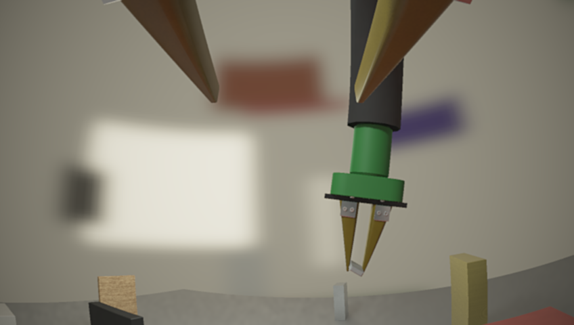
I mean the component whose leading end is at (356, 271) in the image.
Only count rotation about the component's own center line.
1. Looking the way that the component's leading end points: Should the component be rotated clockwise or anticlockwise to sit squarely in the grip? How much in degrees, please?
clockwise, 22.6 deg
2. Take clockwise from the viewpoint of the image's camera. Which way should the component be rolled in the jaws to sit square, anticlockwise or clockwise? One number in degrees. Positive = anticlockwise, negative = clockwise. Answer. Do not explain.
22.6
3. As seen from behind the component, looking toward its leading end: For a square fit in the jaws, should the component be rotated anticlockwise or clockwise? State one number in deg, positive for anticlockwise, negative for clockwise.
-22.6
